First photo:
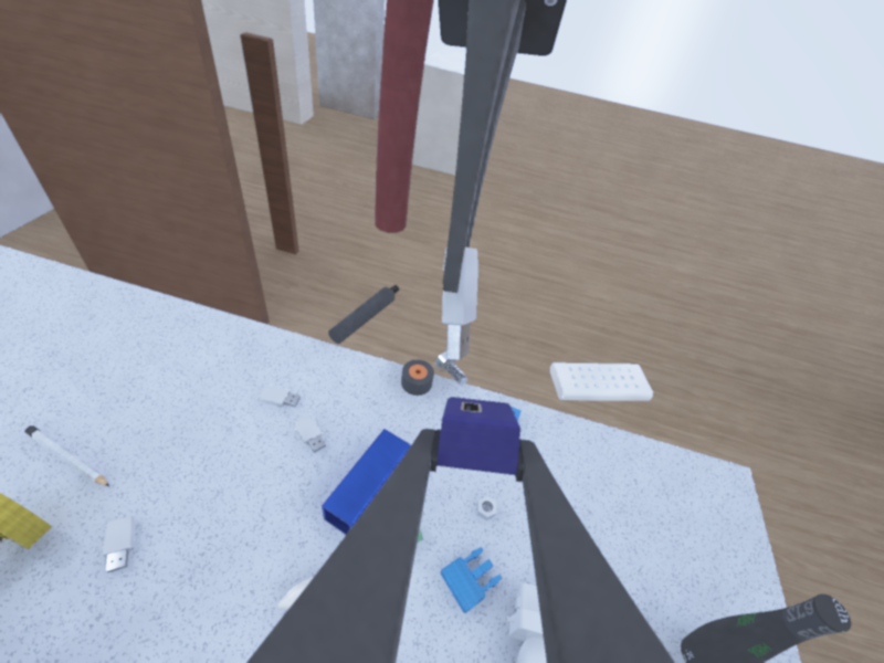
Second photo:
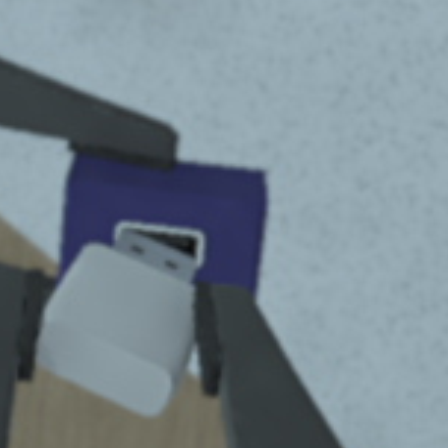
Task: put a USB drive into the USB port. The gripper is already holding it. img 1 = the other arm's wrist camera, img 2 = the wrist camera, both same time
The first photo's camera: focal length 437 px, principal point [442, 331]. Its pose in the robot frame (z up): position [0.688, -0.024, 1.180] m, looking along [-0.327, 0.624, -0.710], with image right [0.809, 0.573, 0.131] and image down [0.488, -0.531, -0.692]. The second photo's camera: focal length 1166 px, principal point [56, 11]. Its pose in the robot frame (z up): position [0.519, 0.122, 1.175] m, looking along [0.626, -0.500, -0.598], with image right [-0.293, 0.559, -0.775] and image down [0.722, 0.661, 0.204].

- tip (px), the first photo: [458, 356]
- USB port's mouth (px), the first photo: [471, 407]
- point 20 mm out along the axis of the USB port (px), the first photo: [477, 349]
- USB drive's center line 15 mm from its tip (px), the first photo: [459, 312]
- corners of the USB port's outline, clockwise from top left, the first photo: [464, 402], [478, 404], [479, 411], [463, 410]
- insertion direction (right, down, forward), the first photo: [-0.10, 0.99, 0.04]
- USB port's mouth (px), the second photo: [158, 245]
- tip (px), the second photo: [155, 256]
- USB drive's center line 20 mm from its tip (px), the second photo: [129, 311]
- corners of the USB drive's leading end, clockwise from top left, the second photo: [123, 226], [199, 260], [188, 286], [113, 252]
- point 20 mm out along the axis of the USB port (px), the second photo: [151, 304]
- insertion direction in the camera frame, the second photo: [0.14, -0.24, 0.96]
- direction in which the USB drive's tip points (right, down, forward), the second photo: [0.25, -0.16, 0.95]
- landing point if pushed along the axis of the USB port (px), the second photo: [161, 210]
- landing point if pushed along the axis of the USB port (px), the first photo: [453, 405]
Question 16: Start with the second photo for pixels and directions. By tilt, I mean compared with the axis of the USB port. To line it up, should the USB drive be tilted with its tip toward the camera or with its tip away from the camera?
Tilt it 3.5° with its tip toward the camera.
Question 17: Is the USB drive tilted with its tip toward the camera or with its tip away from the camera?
It's tilted 3.5° with its tip away from the camera.
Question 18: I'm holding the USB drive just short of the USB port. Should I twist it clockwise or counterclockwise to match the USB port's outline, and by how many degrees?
Counterclockwise, 15.2 degrees.
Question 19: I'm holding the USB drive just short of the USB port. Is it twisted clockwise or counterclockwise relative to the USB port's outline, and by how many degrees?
Clockwise, 15.2 degrees.
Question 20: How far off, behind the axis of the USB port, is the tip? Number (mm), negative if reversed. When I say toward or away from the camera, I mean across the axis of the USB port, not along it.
-6.2
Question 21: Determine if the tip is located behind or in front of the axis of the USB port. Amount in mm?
6.2 mm in front
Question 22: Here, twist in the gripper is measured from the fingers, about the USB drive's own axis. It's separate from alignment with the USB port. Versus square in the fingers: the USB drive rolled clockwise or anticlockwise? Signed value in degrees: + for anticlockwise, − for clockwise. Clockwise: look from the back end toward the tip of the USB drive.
-16.0
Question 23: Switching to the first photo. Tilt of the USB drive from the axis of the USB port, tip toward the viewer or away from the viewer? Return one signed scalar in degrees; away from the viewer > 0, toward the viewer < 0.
7.1
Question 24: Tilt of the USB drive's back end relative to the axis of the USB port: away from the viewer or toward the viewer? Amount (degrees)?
7.1° toward
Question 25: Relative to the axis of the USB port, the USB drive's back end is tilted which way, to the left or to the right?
left
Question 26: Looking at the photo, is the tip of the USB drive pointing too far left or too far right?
It's pointing too far right.
